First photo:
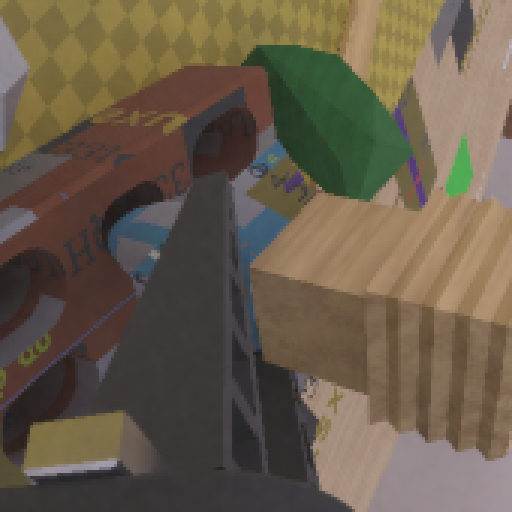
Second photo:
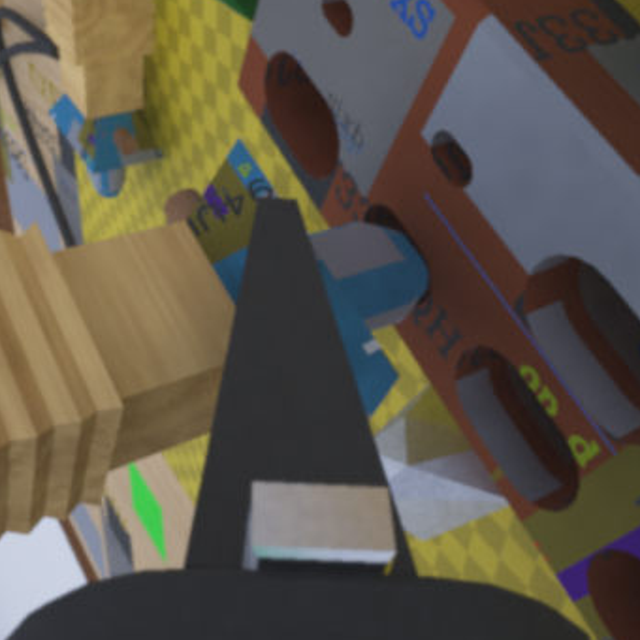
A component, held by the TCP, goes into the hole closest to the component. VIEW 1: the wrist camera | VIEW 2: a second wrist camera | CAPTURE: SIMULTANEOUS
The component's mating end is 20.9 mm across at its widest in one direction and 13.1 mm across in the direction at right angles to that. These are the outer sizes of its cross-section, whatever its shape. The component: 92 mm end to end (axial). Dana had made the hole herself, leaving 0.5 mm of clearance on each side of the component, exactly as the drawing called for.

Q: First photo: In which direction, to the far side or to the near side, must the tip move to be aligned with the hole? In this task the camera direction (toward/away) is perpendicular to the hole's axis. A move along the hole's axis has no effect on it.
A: Far side
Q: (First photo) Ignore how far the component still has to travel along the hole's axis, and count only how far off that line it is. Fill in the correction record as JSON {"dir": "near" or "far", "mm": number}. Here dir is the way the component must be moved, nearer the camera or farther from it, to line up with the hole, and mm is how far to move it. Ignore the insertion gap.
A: {"dir": "far", "mm": 1.4}
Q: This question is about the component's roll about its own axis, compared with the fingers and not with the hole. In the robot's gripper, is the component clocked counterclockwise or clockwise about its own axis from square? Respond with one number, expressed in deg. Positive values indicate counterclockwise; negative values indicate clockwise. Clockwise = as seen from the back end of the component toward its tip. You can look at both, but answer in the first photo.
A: -12
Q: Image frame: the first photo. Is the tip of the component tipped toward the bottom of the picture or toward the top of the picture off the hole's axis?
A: Up
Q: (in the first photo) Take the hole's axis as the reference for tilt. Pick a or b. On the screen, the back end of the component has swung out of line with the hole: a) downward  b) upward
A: a
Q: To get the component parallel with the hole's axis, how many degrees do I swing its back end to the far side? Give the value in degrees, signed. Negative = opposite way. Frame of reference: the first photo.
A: -2
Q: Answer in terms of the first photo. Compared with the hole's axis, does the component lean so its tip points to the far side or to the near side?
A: Near side
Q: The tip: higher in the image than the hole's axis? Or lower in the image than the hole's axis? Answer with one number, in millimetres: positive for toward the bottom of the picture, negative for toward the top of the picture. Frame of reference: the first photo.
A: 3.3
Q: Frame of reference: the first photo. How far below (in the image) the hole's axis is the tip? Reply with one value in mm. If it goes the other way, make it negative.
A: 3.3
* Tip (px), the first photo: (128, 232)
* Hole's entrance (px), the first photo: (134, 218)
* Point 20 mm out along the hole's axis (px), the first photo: (204, 232)
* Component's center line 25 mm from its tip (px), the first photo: (218, 256)
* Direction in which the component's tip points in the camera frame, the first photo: [-0.83, -0.18, 0.52]
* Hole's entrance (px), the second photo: (395, 254)
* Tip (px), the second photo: (405, 262)
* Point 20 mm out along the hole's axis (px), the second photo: (307, 283)
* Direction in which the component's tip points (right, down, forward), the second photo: [0.85, -0.23, 0.48]
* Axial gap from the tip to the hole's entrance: 0.4 mm
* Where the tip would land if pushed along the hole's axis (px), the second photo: (407, 261)
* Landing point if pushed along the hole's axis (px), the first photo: (127, 231)
